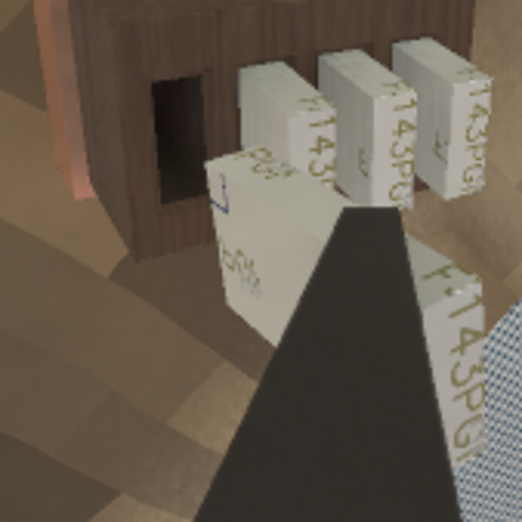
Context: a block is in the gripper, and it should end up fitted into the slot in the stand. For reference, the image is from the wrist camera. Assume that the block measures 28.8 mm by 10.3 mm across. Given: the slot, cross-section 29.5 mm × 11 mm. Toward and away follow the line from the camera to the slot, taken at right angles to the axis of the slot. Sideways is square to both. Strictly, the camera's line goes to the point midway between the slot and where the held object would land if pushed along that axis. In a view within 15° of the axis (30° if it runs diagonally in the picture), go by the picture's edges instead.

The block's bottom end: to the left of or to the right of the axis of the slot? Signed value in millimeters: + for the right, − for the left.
-1.0
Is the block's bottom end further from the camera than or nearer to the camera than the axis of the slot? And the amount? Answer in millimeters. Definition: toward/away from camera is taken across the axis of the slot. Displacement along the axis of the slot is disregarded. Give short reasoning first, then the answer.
Tip at (242, 225), slot at (184, 144)
Gap along the axis ≈ 42.5 mm
Pushed straight in, it lands at (169, 132)
Its miss has a component of 18.2 px nearer to the camera
Scale that way ≈ 4.07 px/mm
Offset = 18.2 / 4.07 = 4.5 mm
=> 4.5 mm nearer
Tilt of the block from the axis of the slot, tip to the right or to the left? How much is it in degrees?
9 degrees left
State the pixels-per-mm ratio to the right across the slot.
4.7
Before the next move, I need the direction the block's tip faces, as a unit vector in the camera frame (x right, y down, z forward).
[-0.62, -0.30, 0.73]
